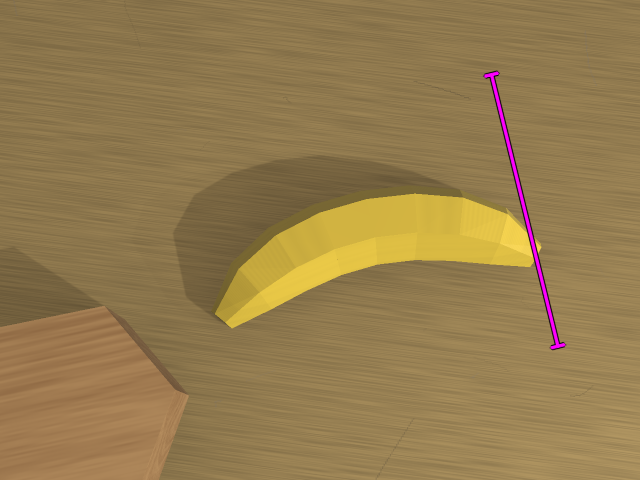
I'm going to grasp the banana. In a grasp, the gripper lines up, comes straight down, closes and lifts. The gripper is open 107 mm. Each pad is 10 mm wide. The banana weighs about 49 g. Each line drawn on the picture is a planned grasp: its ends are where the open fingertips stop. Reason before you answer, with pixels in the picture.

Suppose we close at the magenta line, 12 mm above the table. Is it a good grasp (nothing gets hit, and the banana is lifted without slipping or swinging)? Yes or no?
Open fingertips: [491, 74] and [557, 346]
Way in: clear.
The fingers overlap it by 4 mm from their tips.
They meet a corner or a slope.
That's too steep for friction to hold.
Answer: No
